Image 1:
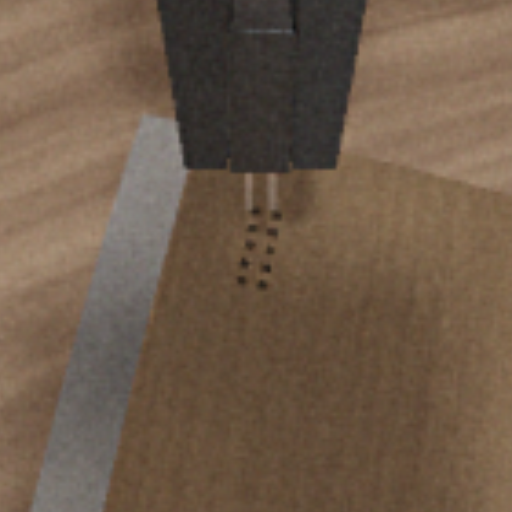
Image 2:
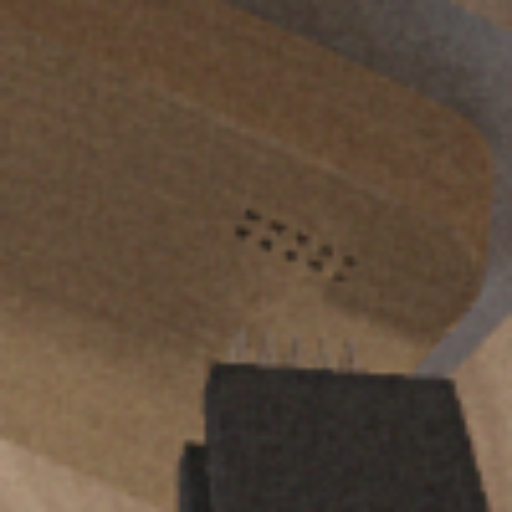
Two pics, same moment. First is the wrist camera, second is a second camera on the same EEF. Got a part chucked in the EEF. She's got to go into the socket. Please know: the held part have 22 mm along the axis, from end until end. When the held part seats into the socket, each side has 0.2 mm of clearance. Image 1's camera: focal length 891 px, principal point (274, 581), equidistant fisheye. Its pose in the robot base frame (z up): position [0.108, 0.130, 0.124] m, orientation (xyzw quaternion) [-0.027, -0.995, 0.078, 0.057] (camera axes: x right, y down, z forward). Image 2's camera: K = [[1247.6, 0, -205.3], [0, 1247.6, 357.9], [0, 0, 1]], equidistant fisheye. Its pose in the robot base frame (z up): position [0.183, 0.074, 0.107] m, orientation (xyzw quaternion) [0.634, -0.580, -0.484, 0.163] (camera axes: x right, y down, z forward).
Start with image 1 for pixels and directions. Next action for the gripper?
Tilt the part's rear end 8 degrees to the right and 18 degrees nearer to the camera, pivoting on its tip. Turn it 9 degrees clockwise, as seen from its rear end. Move the part 1.3 mm to the right and 1.6 mm nearer to the camera. Then push it straight in.
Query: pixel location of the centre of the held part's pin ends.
(260, 179)
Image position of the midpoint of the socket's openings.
(259, 246)
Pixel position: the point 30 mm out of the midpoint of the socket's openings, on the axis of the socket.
(290, 88)
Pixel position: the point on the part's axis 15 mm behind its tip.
(261, 64)
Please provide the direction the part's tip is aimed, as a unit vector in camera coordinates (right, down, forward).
[-0.02, 0.47, 0.88]
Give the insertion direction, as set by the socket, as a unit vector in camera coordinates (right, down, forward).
[-0.11, 0.16, 0.98]
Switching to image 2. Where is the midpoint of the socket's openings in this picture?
(295, 248)
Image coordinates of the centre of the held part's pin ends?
(291, 346)
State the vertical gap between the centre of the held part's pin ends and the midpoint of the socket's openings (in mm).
11.9
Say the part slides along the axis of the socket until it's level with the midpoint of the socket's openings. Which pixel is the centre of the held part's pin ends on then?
(316, 246)
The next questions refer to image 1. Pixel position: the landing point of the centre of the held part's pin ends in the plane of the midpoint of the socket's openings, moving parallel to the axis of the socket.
(251, 234)
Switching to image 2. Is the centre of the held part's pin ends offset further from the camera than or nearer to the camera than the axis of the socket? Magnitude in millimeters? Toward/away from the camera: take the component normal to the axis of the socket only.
0.9 mm nearer
